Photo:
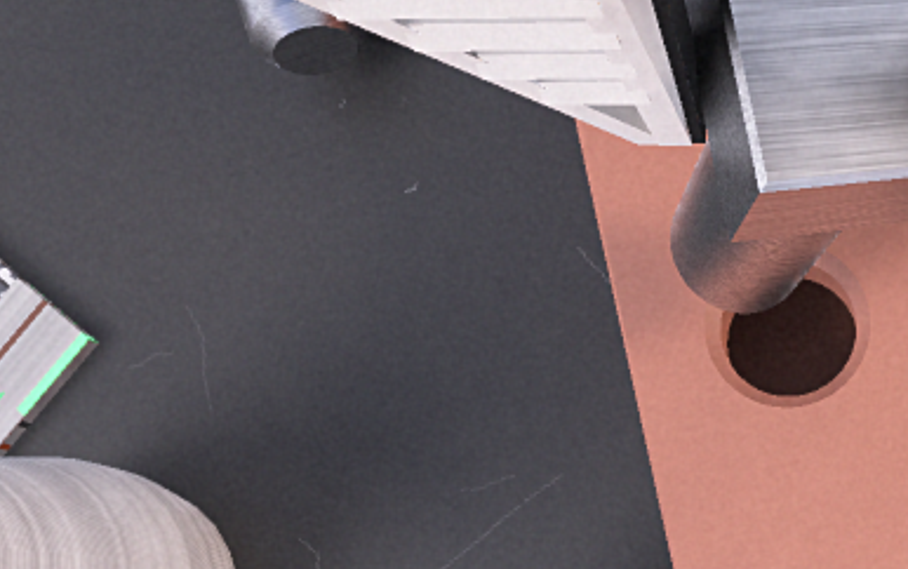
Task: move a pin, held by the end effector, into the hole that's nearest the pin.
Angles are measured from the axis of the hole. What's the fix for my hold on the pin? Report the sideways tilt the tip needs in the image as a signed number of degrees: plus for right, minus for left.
18°
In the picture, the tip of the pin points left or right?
left
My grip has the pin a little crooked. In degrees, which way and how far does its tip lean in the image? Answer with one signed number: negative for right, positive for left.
18°
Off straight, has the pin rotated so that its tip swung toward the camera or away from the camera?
Away from the camera
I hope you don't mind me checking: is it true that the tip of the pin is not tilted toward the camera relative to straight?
Yes
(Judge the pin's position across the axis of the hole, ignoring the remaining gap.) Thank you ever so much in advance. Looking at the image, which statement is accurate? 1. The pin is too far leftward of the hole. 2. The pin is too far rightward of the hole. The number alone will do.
1
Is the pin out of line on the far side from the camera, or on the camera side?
On the far side from the camera, 7 mm.
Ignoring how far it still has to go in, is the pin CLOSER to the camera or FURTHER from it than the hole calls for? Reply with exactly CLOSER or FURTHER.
FURTHER
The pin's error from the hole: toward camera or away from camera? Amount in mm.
Away from camera, 7 mm.
